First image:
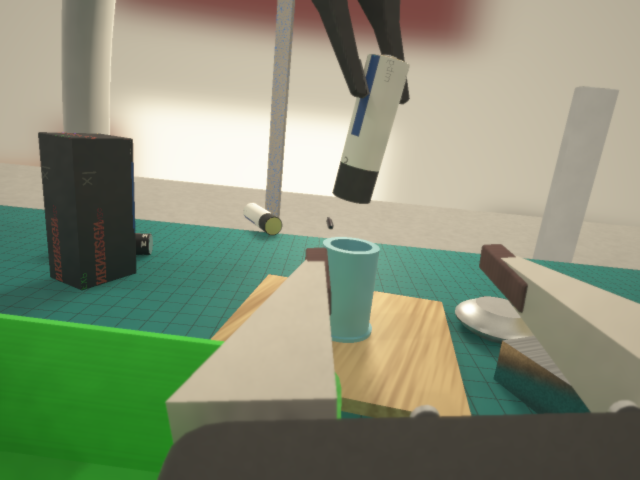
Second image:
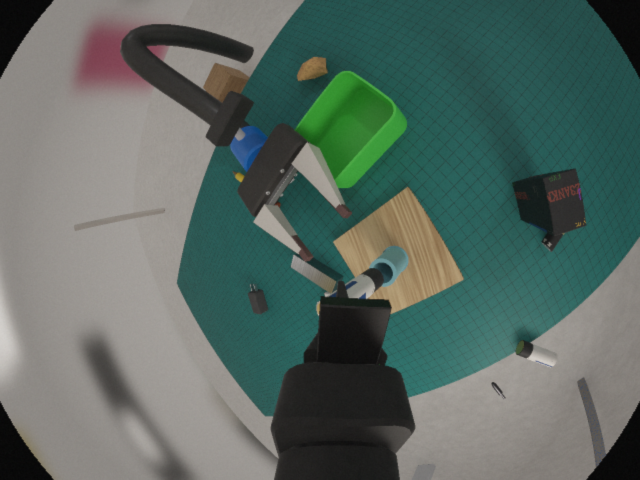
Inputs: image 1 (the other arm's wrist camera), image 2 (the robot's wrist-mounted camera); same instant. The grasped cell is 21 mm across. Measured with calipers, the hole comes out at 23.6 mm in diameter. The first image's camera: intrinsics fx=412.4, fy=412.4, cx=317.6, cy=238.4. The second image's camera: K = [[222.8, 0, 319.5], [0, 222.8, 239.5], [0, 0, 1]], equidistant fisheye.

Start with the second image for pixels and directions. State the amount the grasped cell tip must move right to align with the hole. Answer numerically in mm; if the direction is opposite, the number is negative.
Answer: -0.2
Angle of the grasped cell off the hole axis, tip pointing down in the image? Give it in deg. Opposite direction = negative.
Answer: -3.8
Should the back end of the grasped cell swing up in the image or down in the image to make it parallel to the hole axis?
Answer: up
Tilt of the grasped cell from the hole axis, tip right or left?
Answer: right
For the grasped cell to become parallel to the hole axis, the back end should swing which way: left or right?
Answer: right
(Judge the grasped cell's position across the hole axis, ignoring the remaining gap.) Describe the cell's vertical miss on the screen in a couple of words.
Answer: Too far up
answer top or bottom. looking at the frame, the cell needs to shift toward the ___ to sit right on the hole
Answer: bottom
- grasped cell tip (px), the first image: (351, 198)
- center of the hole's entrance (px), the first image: (351, 245)
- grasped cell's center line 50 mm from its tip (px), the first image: (377, 102)
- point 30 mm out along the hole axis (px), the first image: (357, 191)
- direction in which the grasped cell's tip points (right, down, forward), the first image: [-0.23, 0.92, 0.32]
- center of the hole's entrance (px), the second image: (382, 272)
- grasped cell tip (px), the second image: (374, 277)
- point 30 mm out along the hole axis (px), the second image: (372, 283)
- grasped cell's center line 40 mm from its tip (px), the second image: (350, 296)
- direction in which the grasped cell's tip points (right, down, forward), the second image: [0.66, -0.24, 0.71]
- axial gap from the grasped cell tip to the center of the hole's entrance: 26.8 mm
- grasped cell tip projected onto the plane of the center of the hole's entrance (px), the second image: (382, 269)
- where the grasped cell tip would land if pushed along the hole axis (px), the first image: (345, 245)
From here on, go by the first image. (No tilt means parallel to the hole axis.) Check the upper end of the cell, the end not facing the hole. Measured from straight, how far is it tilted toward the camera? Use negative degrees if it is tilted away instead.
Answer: 2.8°
